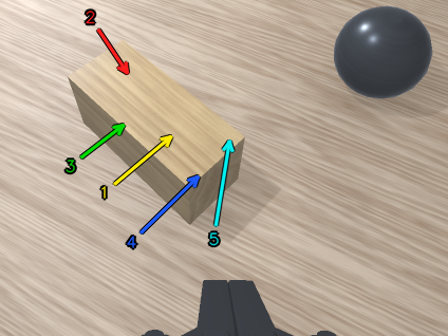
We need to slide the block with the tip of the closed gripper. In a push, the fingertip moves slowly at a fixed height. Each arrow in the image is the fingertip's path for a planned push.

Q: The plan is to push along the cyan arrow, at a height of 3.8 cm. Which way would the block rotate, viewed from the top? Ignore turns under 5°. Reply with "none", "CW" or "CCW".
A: CCW
